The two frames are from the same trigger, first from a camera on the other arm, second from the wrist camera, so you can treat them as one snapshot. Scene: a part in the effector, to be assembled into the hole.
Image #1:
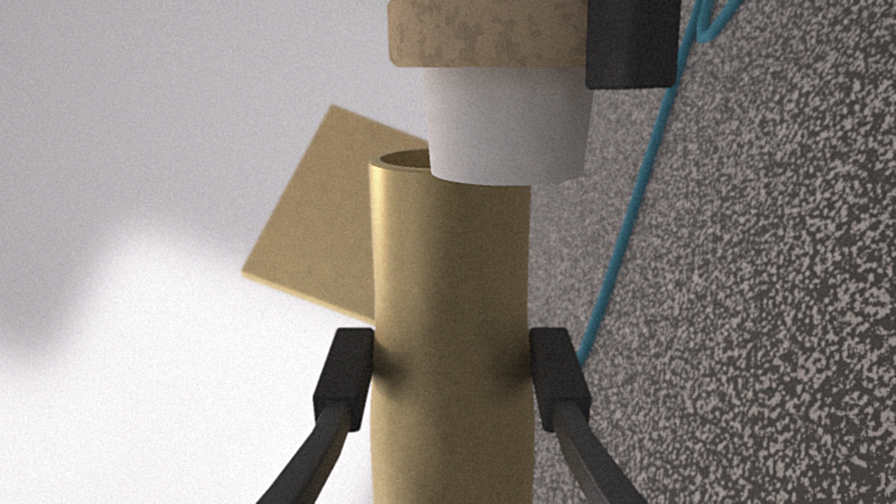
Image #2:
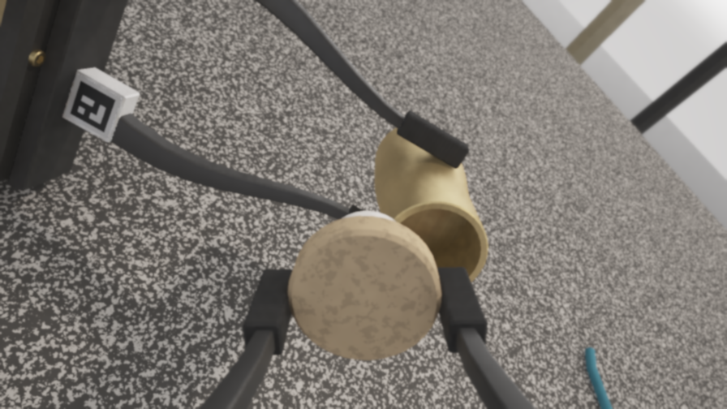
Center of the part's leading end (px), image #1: (506, 171)
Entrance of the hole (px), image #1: (450, 157)
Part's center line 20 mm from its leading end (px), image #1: (509, 24)
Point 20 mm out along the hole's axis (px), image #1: (449, 32)
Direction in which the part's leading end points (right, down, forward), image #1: [0.01, 0.95, 0.30]
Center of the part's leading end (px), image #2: (367, 250)
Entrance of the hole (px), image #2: (434, 251)
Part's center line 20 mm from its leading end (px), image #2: (364, 292)
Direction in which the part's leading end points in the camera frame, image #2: [0.03, -0.38, 0.92]
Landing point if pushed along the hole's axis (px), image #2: (367, 250)
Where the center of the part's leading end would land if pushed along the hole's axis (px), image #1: (506, 172)
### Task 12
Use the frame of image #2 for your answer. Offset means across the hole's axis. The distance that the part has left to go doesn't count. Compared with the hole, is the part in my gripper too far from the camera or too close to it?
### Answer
It's too close to the camera.
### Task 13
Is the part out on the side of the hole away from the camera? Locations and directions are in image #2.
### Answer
No
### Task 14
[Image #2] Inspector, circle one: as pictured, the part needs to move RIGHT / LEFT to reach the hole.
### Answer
Right
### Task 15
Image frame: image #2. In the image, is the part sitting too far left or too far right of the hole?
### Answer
Left
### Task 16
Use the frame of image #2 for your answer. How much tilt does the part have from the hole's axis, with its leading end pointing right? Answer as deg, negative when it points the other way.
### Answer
0
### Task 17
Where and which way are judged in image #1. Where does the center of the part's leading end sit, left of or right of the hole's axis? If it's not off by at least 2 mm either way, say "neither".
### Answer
Right
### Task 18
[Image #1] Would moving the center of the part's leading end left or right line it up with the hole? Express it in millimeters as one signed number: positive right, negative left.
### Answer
-8.8
